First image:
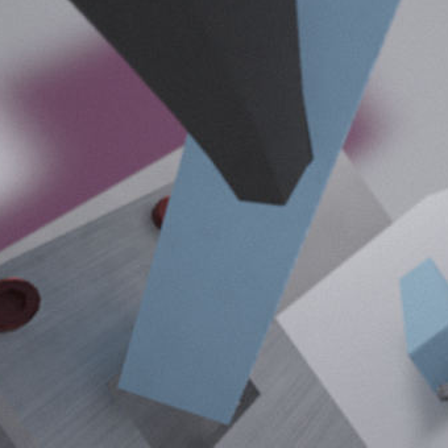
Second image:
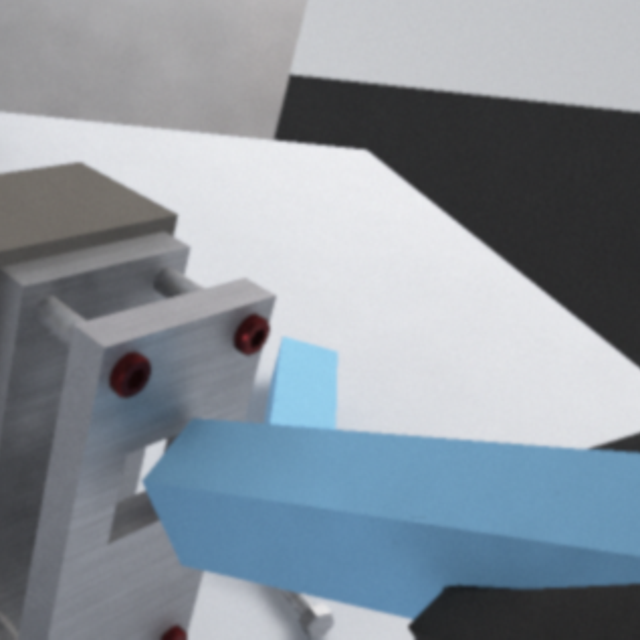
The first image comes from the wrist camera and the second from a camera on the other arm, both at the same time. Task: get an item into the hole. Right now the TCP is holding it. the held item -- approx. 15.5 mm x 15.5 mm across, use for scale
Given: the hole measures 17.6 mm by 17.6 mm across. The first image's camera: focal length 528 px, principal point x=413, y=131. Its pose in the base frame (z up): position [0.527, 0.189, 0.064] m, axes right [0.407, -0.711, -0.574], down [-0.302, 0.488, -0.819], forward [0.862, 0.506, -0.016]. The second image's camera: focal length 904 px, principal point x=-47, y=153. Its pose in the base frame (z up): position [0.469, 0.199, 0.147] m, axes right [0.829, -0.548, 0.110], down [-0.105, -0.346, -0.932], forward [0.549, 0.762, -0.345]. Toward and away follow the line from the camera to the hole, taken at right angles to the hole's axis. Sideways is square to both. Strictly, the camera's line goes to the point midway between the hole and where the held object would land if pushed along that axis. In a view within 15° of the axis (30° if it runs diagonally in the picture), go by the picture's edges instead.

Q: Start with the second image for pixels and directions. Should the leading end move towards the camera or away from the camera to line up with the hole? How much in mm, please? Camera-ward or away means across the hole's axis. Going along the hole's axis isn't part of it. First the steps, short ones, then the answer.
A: The second image: leading end at x=183, y=489, hole at x=156, y=483
The first image: leading end at x=197, y=365, hole at x=190, y=389
Let g be the gap along the axis, d the offset away from the second image's camera, and s the offset downward in the second image
s ≈ -2.1 mm
In the second image it looks 3.6 mm out along the axis: 0.88 g + 0.47 d = 3.6
In the first image it looks 1.8 mm out along the axis: 0.48 g + 0.79 d - 0.38 s = 1.8
Solving: g = 5.1 mm, d = -1.8 mm
Answer: 1.8 mm away
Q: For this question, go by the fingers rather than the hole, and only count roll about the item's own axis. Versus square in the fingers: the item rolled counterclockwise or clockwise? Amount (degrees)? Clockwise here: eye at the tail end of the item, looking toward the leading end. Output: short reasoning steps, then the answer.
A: Across its leading end, its midline runs from x=166, y=451 to x=200, y=526
Square in the fingers, that would run from x=167, y=450 to x=199, y=527
So it's rolled about 2° counterclockwise
Answer: 2° counterclockwise
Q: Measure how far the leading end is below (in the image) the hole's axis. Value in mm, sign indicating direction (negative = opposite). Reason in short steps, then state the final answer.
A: Leading end at x=183, y=489, hole at x=156, y=483
Gap along the axis ≈ 5.1 mm
Pushed straight in, it lands at x=160, y=469
Its miss has a component of 13.2 px up in the image
Scale that way ≈ 6.24 px/mm
Offset = 13.2 / 6.24 = 2.1 mm
Answer: -2.1
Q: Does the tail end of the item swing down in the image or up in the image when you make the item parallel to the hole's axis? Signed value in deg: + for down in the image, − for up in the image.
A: 25
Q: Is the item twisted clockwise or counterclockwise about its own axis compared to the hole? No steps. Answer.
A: counterclockwise
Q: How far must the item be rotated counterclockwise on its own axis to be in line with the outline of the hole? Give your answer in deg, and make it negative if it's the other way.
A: -19
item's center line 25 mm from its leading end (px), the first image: x=242, y=233
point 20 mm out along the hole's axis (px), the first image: x=264, y=353
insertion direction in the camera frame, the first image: [-0.71, 0.49, 0.51]
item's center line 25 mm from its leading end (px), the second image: x=333, y=512
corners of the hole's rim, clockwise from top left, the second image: x=126, y=454, x=204, y=423, x=183, y=509, x=107, y=544
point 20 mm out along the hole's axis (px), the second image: x=255, y=569
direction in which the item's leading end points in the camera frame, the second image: [-0.62, 0.16, 0.77]
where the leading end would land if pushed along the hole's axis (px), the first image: x=180, y=374
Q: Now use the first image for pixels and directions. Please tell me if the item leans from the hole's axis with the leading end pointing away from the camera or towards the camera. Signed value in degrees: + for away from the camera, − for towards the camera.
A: 2
